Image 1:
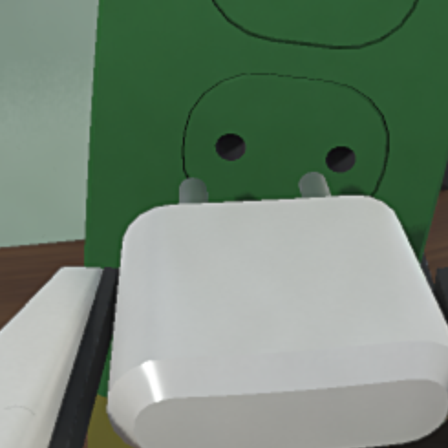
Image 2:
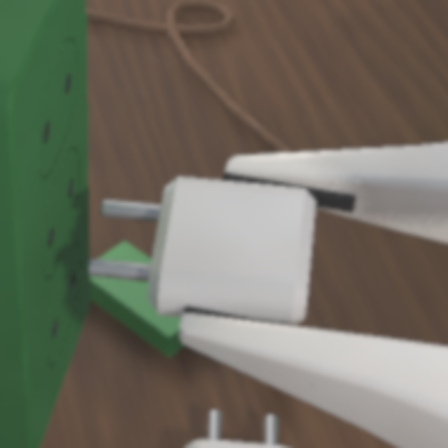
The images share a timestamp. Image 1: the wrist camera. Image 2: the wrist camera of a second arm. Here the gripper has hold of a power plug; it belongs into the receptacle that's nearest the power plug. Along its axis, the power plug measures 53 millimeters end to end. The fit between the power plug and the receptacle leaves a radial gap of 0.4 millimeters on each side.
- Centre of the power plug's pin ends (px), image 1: (252, 185)
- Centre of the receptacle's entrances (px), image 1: (286, 153)
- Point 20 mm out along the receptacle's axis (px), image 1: (291, 214)
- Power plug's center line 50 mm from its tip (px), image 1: (291, 406)
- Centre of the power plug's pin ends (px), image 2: (95, 237)
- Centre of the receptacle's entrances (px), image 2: (61, 212)
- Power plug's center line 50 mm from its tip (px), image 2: (298, 257)
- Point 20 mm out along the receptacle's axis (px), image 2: (137, 225)
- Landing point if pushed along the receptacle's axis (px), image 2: (55, 230)
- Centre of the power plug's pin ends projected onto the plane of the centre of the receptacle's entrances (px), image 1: (252, 155)
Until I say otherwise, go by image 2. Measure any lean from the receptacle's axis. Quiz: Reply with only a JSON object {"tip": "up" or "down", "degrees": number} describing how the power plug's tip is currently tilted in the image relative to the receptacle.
{"tip": "down", "degrees": 4}
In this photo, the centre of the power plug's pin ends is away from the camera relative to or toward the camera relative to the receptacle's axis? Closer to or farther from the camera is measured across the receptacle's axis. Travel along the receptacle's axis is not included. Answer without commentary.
Toward
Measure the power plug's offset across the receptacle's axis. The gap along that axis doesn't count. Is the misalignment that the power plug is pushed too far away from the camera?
No
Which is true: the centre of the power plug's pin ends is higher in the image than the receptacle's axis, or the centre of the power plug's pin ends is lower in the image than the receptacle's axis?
Lower
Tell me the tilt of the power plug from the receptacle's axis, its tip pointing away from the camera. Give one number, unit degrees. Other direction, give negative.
-3
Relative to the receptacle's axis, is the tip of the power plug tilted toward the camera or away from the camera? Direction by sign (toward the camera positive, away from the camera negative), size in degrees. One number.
3
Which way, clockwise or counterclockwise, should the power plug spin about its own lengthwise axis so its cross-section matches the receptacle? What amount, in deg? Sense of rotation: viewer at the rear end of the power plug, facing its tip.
Clockwise, 8°
